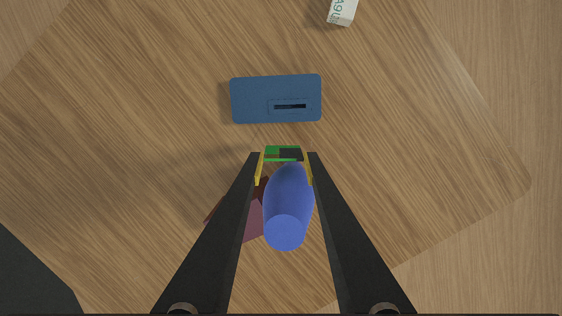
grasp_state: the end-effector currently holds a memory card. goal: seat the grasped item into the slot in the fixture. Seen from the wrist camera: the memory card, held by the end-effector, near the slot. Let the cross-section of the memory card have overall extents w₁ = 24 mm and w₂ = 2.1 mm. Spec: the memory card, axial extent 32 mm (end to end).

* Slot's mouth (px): [289, 106]
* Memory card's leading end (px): [282, 146]
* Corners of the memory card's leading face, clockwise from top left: [265, 145], [299, 145], [299, 148], [265, 148]
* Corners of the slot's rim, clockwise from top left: [273, 105], [305, 104], [305, 107], [273, 109]
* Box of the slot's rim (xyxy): [273, 104, 305, 109]
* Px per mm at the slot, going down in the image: 1.3

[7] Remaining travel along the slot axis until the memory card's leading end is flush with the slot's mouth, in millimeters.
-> Can't tell exactly when looking along the axis: about 12 to 33 mm. A side view would settle it.
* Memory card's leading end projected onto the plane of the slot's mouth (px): [285, 140]
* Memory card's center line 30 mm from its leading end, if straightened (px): [278, 157]

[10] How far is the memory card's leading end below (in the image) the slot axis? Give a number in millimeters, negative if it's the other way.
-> 26.8

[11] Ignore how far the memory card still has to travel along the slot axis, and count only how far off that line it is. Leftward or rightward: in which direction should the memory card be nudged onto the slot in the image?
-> Rightward

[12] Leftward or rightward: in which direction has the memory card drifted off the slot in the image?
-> Leftward

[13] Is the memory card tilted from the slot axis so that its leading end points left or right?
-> Left

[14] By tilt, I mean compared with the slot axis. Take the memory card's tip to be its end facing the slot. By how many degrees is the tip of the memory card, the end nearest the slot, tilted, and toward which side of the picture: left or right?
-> 5° to the left

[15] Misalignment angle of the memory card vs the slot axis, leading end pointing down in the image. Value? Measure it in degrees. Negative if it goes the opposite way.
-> -2

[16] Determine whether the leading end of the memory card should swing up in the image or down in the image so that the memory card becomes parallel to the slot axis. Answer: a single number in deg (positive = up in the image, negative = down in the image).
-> -2
